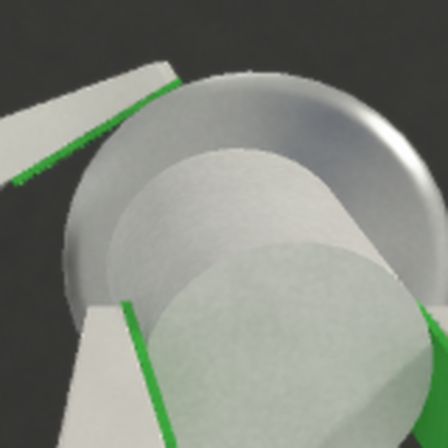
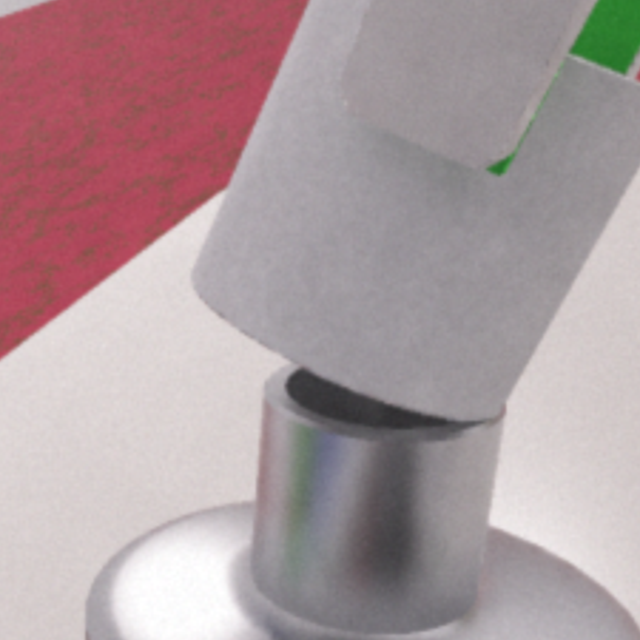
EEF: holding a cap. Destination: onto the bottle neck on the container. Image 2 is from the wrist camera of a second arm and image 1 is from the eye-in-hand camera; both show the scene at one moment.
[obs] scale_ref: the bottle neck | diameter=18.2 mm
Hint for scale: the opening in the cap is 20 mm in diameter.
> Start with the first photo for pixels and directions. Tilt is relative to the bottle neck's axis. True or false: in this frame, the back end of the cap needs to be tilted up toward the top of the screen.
True
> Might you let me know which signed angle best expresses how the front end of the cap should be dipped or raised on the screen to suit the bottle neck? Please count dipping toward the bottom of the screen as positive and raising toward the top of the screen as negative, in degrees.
+18°
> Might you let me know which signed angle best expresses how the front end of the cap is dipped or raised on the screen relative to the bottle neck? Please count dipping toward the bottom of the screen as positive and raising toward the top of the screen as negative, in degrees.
-18°
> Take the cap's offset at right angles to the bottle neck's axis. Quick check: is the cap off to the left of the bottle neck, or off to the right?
It's off to the left.
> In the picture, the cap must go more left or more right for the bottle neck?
More right
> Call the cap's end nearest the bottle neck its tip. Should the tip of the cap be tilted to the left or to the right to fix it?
The tip should be tilted to the right.
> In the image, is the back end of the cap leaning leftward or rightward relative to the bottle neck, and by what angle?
Rightward, 11°
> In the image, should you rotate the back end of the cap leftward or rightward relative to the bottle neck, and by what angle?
Leftward, 11°
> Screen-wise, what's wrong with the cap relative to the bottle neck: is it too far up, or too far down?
It's too far up on the screen.
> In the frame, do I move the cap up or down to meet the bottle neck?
down
